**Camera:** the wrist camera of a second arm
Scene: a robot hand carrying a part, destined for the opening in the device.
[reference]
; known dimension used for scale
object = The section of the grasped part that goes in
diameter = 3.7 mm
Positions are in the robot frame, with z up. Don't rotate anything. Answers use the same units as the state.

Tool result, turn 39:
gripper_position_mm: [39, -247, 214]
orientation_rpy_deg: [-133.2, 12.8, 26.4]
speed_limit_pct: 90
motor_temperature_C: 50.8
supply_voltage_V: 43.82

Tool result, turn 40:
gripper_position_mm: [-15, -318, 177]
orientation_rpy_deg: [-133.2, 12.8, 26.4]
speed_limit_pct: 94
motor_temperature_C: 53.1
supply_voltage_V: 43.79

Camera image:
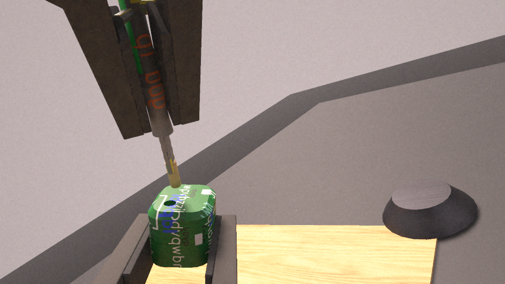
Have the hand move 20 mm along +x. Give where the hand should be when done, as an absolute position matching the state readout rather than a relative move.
[5, -318, 177]
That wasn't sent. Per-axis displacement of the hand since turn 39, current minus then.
[-54, -71, -37]
